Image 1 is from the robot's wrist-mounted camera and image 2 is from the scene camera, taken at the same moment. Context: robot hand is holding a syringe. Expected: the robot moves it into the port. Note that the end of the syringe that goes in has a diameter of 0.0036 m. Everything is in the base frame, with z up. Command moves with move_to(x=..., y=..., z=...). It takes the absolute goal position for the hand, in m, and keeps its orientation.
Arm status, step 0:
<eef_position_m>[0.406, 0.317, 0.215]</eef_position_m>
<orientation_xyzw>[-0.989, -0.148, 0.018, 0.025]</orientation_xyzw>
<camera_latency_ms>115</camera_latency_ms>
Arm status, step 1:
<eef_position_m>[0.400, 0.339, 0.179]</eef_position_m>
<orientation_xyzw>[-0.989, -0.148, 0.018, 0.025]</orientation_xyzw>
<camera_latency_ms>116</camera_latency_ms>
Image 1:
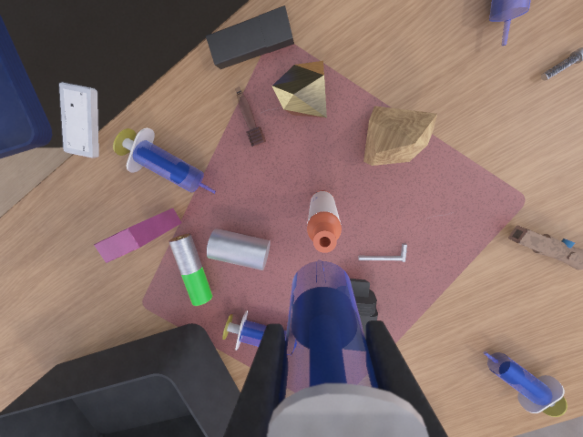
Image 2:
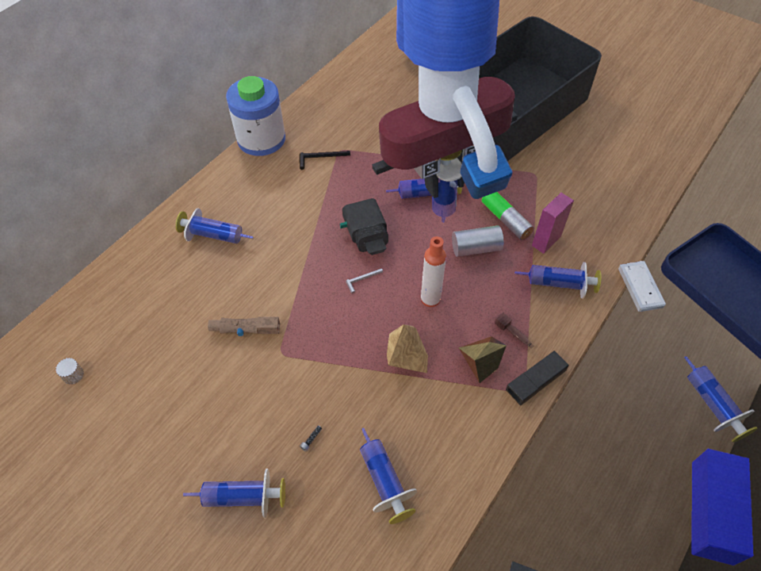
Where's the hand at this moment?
[0.400, 0.339, 0.179]

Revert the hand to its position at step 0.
move_to(x=0.406, y=0.317, z=0.215)

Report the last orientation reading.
[-0.989, -0.148, 0.018, 0.025]
